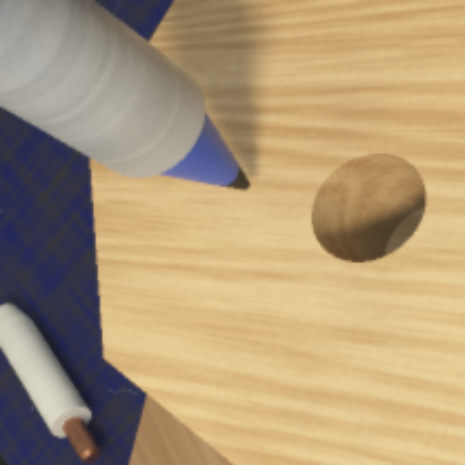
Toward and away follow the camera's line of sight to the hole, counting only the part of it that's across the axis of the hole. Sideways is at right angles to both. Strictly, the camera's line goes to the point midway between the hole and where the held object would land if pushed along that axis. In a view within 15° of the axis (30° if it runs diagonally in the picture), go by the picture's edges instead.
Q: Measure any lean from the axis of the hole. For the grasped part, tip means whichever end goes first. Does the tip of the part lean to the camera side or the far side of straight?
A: It leans to the far side, by 8°.

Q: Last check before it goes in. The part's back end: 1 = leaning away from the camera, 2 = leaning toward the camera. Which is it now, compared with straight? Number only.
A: 2

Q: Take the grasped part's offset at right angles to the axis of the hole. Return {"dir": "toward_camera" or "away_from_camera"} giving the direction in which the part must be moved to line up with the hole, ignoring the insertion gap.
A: {"dir": "toward_camera"}

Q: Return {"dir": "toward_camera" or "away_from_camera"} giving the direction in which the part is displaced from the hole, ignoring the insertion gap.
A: {"dir": "away_from_camera"}
